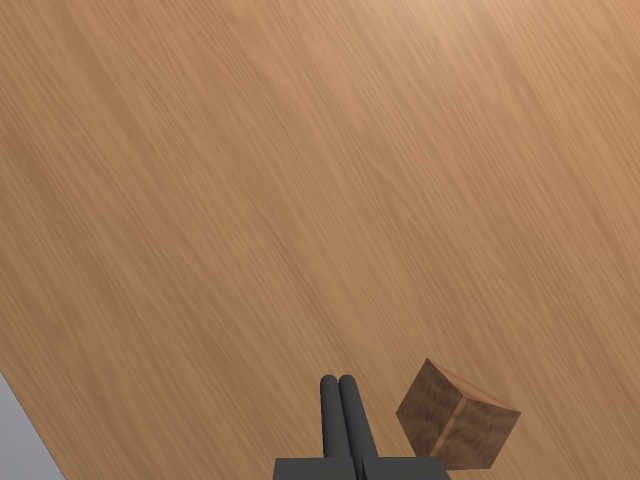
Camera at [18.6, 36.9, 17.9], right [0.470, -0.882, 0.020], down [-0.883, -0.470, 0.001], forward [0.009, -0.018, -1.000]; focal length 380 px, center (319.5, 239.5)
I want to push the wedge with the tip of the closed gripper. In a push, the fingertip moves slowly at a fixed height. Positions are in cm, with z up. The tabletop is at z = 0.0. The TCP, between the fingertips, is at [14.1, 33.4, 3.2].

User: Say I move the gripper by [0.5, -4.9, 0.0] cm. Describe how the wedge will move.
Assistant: It slides along with almost no turn.
